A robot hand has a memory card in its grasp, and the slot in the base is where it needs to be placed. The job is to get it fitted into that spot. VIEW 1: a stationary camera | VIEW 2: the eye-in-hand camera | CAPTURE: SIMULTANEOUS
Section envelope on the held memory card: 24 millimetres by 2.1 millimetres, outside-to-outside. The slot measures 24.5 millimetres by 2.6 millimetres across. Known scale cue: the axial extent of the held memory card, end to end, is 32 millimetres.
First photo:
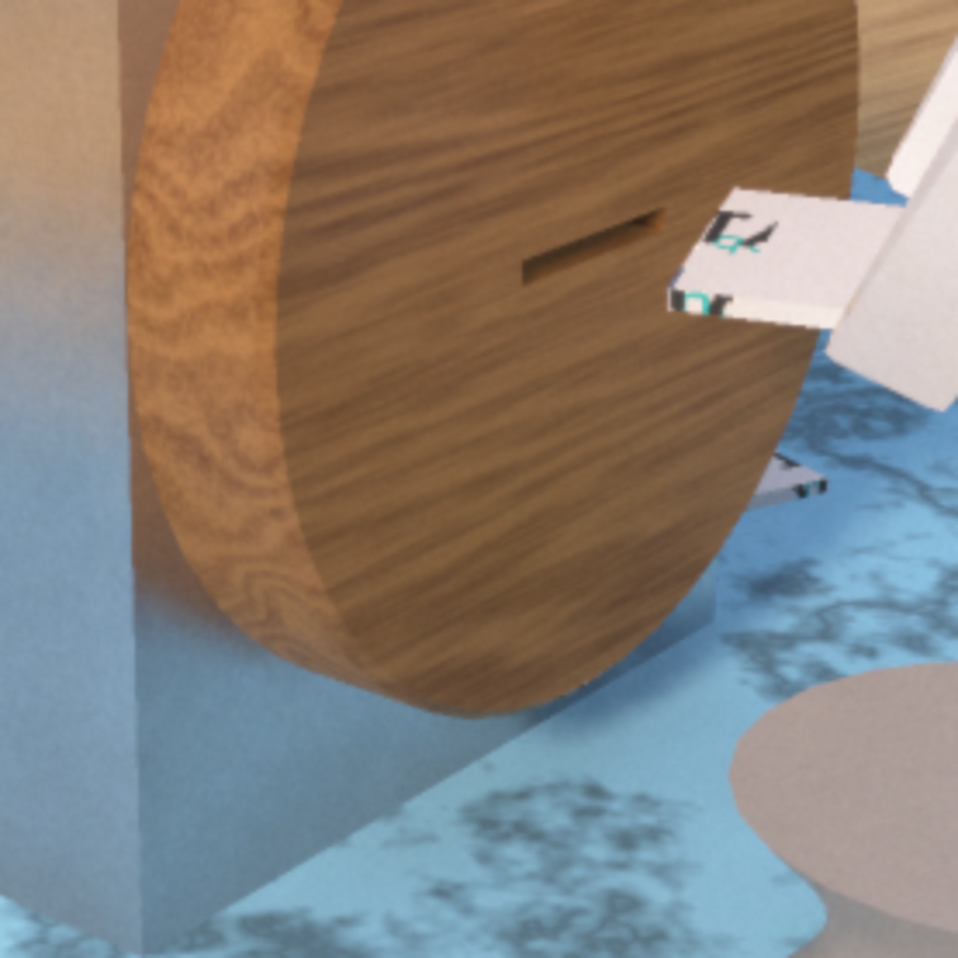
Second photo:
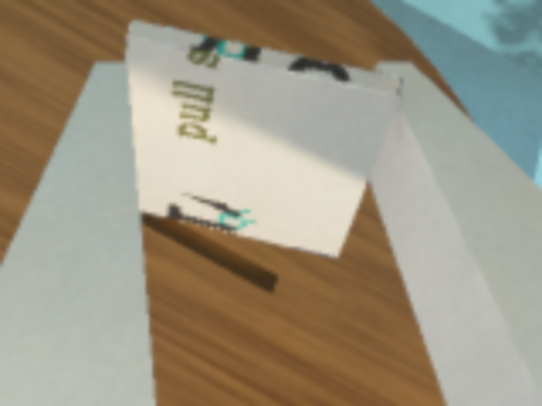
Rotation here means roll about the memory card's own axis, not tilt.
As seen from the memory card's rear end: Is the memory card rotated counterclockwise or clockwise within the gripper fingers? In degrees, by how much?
clockwise, 15°
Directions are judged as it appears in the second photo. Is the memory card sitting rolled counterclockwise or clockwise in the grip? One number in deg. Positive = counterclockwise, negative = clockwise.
-15
